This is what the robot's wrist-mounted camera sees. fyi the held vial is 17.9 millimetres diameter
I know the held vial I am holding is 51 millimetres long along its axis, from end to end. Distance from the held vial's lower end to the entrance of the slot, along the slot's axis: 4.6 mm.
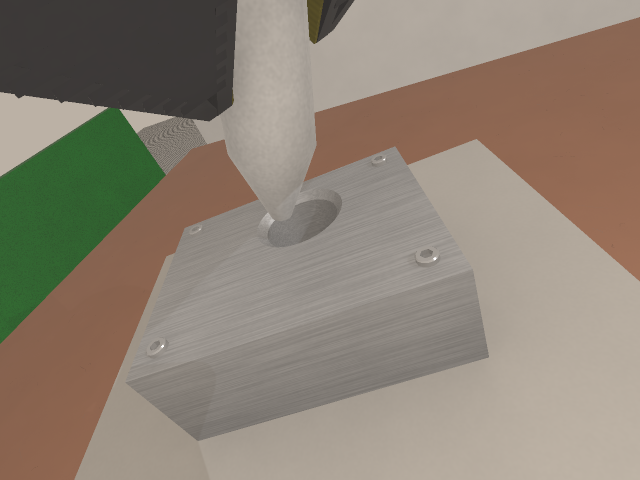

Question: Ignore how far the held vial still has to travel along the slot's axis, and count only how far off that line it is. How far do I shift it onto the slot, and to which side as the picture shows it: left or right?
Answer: 3.5 mm to the right
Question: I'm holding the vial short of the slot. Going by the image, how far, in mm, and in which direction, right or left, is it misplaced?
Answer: 3.5 mm, left
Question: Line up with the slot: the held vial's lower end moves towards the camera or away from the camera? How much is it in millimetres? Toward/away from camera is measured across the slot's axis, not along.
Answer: 4.6 mm away
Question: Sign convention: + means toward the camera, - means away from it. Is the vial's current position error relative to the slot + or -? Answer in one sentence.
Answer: The error is +.
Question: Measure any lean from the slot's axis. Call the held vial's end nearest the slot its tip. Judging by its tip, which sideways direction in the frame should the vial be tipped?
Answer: Right
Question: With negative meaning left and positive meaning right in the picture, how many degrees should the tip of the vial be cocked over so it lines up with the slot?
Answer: 17.7°
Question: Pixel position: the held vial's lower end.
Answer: x=281, y=215
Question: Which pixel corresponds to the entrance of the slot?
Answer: x=298, y=215
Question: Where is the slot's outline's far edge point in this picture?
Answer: x=290, y=200
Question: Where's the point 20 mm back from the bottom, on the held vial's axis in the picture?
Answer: x=269, y=127
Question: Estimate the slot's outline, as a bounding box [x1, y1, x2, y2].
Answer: [264, 193, 334, 241]
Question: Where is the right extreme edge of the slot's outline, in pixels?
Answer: x=332, y=198
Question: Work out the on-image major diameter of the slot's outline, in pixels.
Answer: 76
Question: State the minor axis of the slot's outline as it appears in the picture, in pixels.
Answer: 38
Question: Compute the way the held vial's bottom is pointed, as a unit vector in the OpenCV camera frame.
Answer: [0.06, 0.83, 0.56]
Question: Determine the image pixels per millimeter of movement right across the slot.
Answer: 4.1
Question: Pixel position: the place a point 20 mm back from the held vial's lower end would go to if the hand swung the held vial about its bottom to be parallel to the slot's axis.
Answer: x=238, y=136
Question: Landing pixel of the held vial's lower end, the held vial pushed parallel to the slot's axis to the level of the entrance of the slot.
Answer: x=290, y=231
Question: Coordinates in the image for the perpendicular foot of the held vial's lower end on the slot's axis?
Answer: x=290, y=200
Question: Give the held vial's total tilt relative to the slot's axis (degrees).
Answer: 17.9
